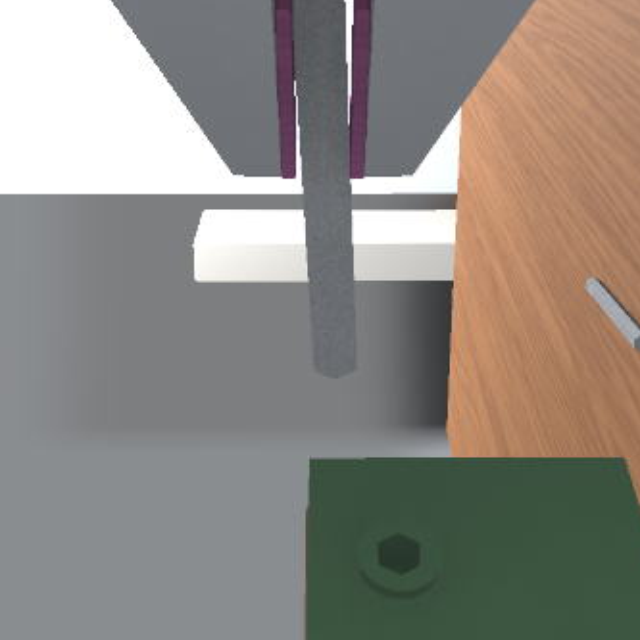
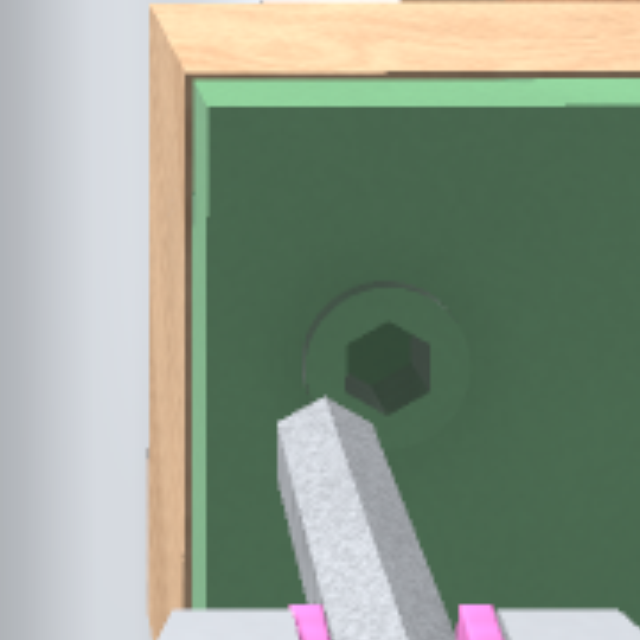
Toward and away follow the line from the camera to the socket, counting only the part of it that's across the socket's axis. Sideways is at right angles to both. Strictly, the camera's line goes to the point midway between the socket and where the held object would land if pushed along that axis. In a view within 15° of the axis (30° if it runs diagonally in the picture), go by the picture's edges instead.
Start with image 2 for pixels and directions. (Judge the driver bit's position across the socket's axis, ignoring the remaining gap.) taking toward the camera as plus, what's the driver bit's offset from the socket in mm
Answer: +7.7 mm
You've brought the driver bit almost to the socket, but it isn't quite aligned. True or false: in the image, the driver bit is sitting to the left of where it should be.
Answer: True
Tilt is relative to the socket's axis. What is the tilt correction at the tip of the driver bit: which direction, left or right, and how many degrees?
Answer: Left, 2°
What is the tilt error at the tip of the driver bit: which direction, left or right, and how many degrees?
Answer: Right, 2°
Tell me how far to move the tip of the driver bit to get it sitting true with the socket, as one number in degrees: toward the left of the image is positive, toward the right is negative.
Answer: 2°
